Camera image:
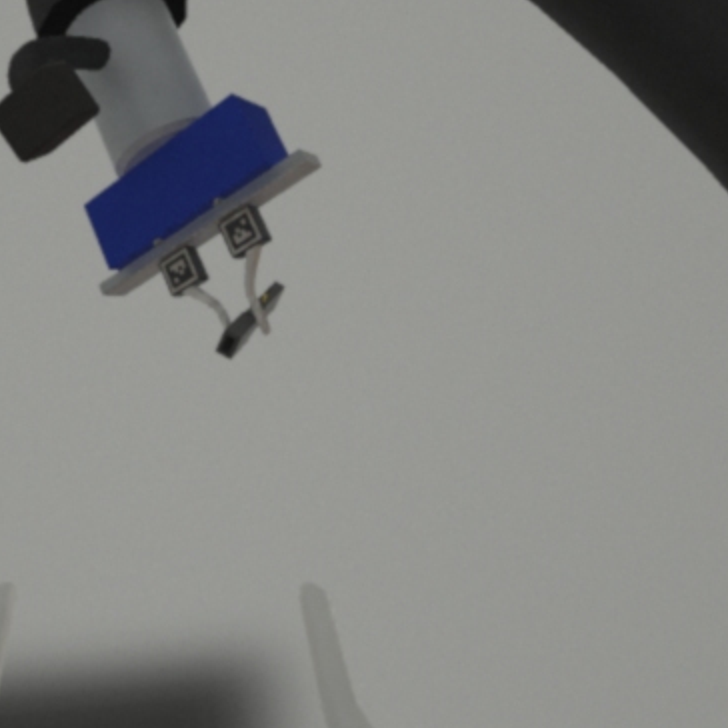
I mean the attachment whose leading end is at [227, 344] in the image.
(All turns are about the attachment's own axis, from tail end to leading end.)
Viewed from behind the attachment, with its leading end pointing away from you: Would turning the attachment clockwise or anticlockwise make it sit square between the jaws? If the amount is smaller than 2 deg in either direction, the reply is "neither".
Anticlockwise
